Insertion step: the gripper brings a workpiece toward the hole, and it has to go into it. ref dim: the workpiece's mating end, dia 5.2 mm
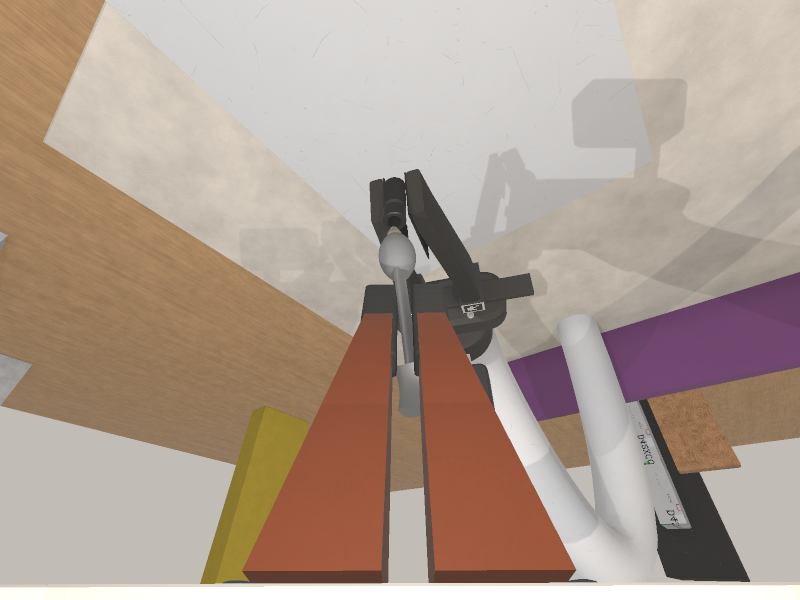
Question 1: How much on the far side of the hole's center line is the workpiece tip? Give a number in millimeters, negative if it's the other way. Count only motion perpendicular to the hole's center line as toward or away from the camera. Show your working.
Tip at (393,228), hole at (394,221)
Gap along the axis ≈ 8.7 mm
Pushed straight in, it lands at (393,212)
Its miss has a component of 8.9 px closer to the camera
Scale that way ≈ 2.01 px/mm
Offset = 8.9 / 2.01 = 4.4 mm
Answer: -4.4
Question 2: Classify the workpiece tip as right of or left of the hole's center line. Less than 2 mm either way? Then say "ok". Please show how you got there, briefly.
Tip at (393,228), hole at (394,221)
Gap along the axis ≈ 8.7 mm
Pushed straight in, it lands at (393,212)
Its miss has a component of 0.8 px left
Scale that way ≈ 2.59 px/mm
Offset = 0.8 / 2.59 = 0.3 mm
Answer: ok
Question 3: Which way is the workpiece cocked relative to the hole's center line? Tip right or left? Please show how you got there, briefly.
Tip at (393,228)
50 mm back along its center line: (410,352)
If it were straight, that would be at (392,351)
The difference has a component of 17.9 px right
At about 3.52 px/mm, that's 17.9 / 3.52 = 5.1 mm
Its back end leans asin(5.1 / 50) = 6° that way, so its tip points left
Answer: Left
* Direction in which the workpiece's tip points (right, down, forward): [-0.10, -0.82, 0.56]
